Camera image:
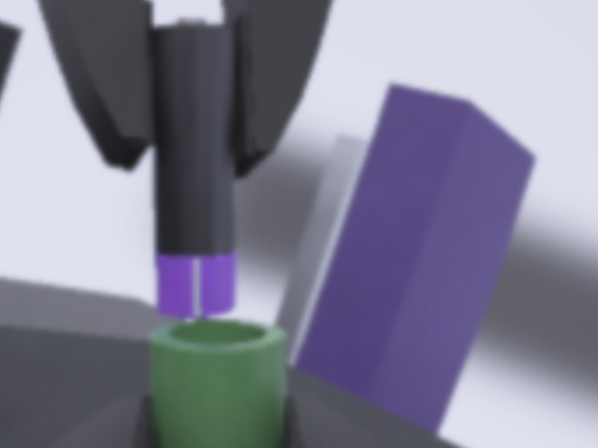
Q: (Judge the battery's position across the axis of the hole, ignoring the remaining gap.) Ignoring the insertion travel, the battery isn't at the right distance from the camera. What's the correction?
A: Bring it closer to the camera.
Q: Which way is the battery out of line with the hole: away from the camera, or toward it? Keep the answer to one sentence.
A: It is out of line away from the camera.
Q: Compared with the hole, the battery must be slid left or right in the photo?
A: Right
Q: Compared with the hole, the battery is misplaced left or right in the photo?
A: Left
